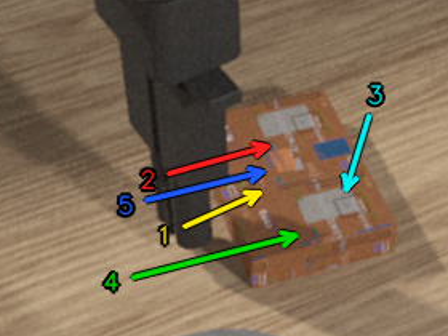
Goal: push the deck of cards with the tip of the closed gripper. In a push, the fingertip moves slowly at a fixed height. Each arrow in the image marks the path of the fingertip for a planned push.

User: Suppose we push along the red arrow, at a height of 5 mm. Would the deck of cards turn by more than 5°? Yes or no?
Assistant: Yes
